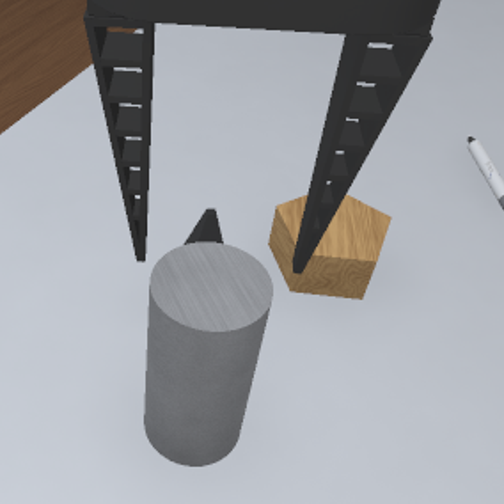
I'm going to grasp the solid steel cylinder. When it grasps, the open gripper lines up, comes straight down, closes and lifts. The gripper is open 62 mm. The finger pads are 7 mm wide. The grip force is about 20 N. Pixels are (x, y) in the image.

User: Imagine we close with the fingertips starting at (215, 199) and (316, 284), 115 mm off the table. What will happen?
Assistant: The fingers miss it, and close on air.
